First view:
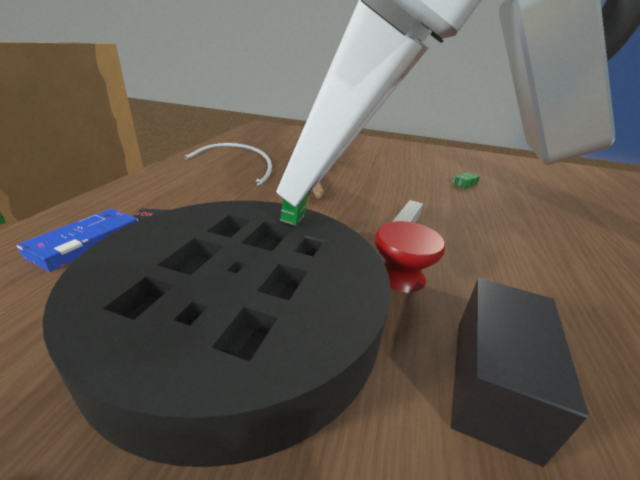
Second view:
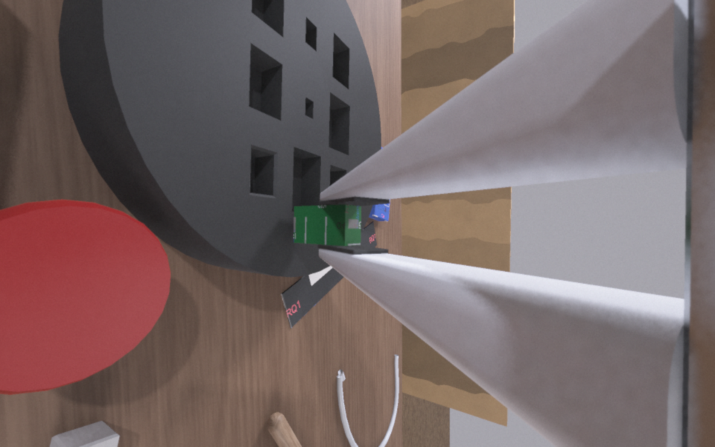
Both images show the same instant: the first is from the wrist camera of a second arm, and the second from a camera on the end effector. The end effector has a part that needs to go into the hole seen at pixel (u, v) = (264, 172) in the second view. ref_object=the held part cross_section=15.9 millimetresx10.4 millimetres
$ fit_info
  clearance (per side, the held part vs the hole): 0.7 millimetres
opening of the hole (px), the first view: x=309, y=245
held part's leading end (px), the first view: x=293, y=217
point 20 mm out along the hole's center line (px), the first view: x=311, y=215
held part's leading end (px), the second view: x=302, y=224
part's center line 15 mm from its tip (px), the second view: x=327, y=225
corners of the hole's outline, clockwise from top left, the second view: x=252, y=147, x=275, y=154, x=274, y=195, x=251, y=192
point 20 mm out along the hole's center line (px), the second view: x=302, y=168
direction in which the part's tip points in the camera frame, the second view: [-0.81, -0.01, 0.59]
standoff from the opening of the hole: 4 mm
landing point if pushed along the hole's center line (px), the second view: x=295, y=224
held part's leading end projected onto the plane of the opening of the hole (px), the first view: x=292, y=223
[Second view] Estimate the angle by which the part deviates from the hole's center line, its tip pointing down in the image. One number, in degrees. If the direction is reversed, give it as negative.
1
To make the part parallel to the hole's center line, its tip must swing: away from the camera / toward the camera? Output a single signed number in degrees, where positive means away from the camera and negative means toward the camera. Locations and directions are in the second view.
-6
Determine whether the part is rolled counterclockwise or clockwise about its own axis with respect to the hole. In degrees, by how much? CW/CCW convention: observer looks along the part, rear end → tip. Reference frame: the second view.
0 deg
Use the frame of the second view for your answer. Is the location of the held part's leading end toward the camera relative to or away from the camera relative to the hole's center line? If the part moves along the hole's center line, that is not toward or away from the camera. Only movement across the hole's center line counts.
away
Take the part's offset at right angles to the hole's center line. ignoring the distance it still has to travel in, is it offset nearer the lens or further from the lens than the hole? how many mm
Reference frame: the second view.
further from the lens, 17 mm
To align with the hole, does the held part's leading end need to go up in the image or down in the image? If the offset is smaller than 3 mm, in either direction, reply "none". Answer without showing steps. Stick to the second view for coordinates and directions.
up
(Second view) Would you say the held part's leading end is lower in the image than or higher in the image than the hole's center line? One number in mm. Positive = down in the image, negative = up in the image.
23
